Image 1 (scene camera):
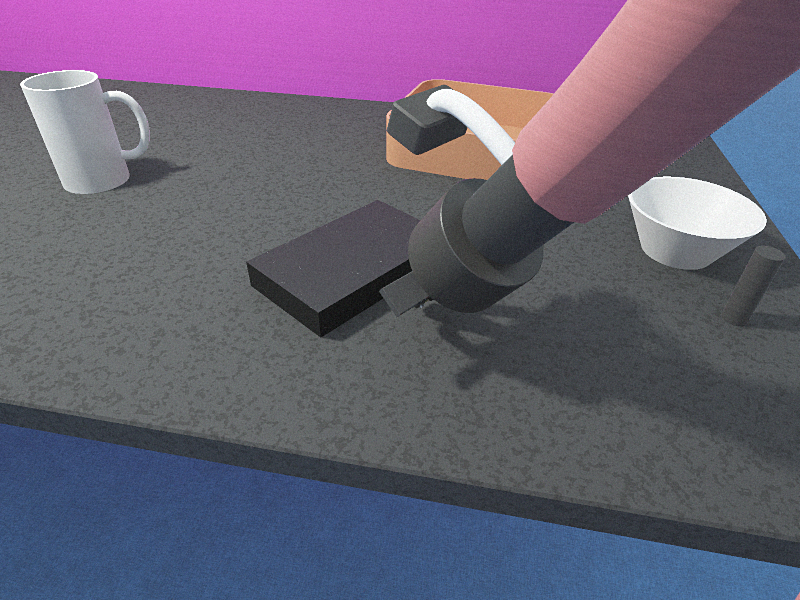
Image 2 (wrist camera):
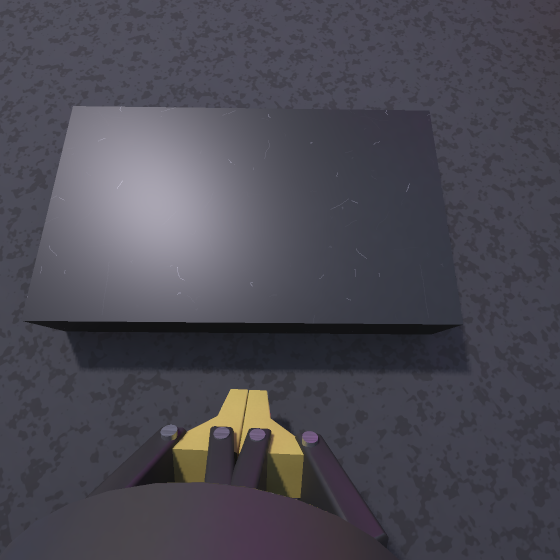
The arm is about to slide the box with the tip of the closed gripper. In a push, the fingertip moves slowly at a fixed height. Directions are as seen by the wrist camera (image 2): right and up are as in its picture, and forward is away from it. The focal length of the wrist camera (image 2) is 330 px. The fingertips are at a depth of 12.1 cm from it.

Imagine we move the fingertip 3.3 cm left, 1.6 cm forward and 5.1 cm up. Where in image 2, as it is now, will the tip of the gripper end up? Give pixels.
[173, 269]

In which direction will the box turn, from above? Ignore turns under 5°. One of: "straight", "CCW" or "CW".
CW
